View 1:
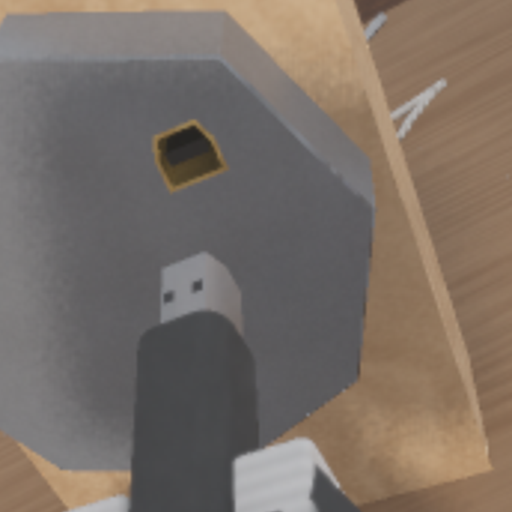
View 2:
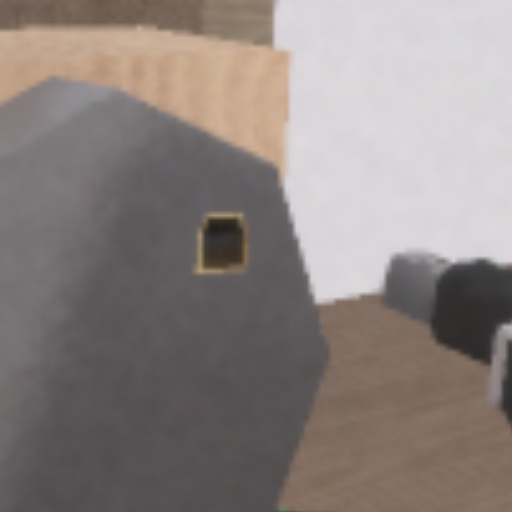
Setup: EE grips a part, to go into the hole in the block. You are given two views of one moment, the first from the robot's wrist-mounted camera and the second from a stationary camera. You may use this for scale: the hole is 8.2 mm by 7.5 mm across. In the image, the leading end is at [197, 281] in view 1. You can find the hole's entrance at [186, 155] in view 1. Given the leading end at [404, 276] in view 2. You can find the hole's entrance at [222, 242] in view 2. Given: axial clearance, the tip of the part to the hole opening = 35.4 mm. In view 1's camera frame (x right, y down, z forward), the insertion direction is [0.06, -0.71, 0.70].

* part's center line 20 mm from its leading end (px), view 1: [197, 405]
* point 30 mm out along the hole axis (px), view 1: [169, 269]
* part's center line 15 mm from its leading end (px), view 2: [476, 307]
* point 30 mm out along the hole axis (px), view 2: [355, 274]
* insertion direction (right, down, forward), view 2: [-0.67, -0.12, 0.73]
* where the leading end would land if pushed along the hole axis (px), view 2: [245, 239]
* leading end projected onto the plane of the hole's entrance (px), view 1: [213, 142]

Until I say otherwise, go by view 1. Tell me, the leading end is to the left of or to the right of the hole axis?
right

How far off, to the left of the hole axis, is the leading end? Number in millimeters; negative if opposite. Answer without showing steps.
-3.5

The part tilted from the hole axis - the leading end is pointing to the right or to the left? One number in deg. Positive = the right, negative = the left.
-4.3

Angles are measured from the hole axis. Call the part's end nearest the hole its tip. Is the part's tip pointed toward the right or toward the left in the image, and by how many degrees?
Toward the left, 4.3°

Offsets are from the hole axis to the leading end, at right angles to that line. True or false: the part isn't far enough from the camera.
True

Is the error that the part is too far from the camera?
No

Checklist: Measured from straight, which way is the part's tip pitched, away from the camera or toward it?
The tip is pitched 6.4° toward the camera.

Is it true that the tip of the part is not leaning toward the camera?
No
